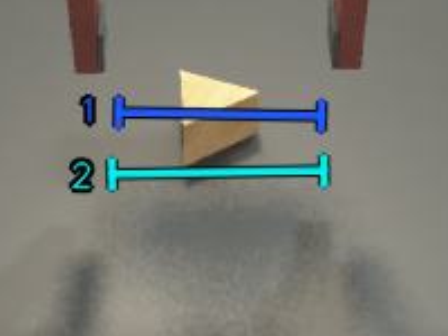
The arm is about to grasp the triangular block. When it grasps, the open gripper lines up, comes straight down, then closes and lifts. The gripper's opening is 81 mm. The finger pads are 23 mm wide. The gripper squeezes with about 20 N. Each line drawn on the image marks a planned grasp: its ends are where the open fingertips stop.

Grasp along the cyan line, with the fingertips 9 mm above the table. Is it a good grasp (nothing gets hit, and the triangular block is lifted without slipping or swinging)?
No.
